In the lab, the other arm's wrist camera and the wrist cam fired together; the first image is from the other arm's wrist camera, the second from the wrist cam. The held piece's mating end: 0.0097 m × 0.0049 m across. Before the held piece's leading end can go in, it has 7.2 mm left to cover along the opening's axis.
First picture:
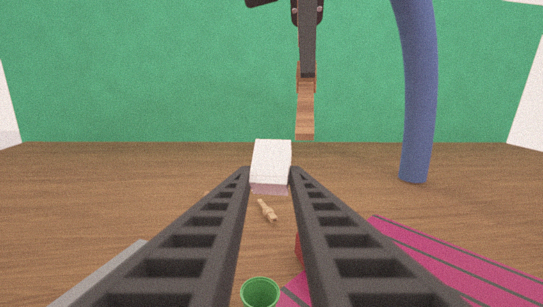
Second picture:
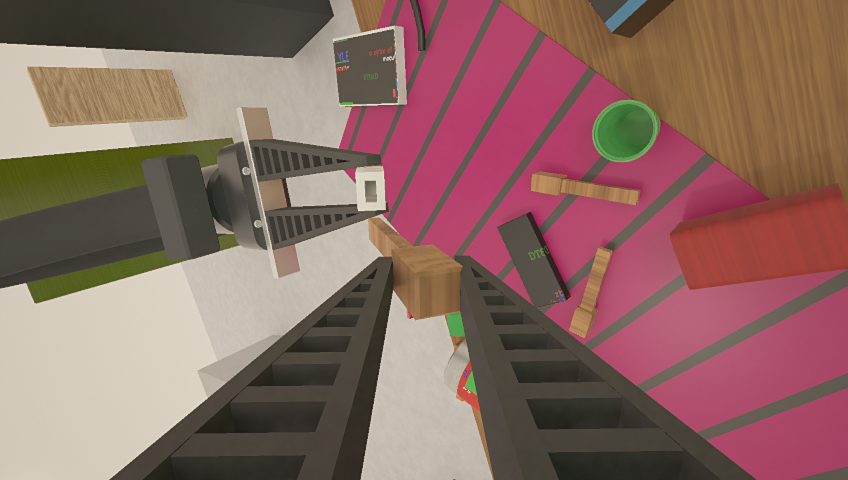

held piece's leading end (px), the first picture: x=304, y=137
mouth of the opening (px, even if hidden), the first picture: x=274, y=146
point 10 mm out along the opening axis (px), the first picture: x=276, y=131
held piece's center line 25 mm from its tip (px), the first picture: x=305, y=109
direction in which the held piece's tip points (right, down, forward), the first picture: [-0.12, 0.71, -0.70]
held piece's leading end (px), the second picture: x=373, y=228
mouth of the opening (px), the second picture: x=370, y=191
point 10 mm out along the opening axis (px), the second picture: x=370, y=195
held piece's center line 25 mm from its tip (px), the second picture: x=388, y=242
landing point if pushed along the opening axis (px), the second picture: x=373, y=224
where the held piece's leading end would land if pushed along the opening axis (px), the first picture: x=303, y=148
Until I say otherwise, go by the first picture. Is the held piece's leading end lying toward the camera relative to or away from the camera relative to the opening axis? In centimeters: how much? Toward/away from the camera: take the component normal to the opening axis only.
0.1 cm toward
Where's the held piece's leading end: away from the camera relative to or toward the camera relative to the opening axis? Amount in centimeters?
0.1 cm toward
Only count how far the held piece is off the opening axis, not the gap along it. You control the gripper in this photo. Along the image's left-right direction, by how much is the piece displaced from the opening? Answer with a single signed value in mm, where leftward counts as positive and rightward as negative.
-15 mm
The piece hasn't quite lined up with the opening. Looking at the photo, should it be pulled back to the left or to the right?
It should be pulled back to the left.
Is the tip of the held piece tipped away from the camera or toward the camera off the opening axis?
toward
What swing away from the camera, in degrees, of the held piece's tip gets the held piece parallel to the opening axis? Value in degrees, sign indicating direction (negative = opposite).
13.1
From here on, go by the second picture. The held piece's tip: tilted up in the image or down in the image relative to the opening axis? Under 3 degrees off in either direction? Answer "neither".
neither
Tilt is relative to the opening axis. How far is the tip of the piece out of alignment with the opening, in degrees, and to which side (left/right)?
13.0 degrees, left
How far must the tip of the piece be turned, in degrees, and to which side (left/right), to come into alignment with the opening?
13.0 degrees, right
